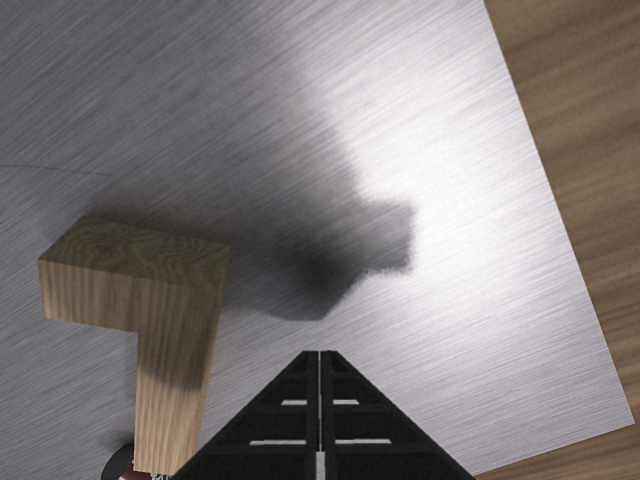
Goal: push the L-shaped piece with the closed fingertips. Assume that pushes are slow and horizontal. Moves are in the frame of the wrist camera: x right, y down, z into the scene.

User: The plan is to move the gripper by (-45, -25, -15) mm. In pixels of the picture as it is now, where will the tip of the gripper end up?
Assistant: (150, 282)

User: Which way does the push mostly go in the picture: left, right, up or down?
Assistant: left

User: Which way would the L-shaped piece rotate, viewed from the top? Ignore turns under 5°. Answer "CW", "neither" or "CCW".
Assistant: CCW
